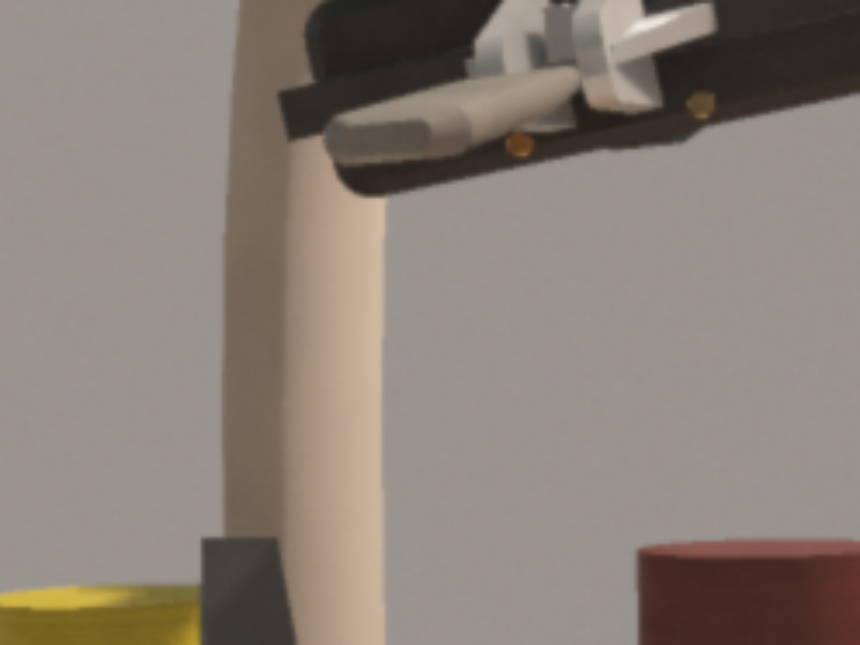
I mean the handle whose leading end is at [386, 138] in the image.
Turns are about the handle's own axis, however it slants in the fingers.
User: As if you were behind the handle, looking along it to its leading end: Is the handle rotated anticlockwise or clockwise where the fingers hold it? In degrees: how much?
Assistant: Anticlockwise, 7°

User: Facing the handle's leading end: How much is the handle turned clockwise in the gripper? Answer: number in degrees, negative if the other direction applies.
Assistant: 7

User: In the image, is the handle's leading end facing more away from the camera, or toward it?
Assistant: Toward
